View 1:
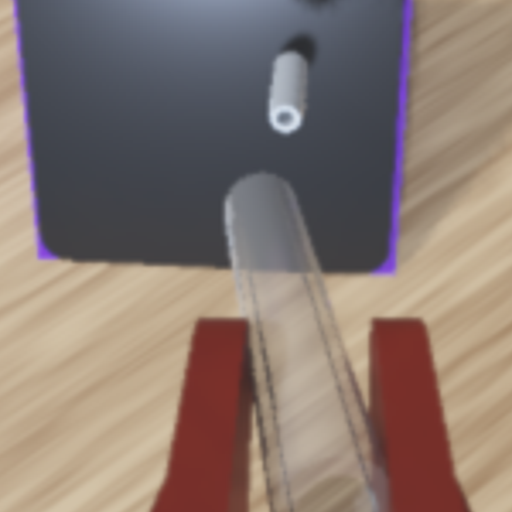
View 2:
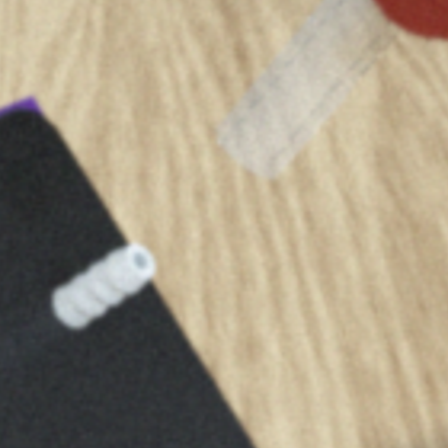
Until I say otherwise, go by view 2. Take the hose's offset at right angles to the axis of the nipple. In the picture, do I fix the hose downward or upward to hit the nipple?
Fix it downward in the picture.
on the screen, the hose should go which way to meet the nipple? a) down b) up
a
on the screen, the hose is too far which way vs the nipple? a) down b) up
b
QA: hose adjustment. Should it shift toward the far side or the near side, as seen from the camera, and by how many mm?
Far side, 1 mm
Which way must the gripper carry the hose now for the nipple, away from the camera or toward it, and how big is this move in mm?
Away from the camera, 1 mm.
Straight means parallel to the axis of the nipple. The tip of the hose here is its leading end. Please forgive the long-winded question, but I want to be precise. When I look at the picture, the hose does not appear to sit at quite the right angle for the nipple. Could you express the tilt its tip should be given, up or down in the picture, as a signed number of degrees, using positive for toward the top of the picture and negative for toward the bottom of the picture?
+15°
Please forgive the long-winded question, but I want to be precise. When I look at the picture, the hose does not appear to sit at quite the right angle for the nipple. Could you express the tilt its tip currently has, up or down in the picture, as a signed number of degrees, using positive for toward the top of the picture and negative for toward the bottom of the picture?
-15°
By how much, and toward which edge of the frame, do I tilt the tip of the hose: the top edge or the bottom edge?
15° toward the top edge
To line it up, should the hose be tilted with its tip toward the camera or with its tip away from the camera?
Tilt it 13° with its tip away from the camera.
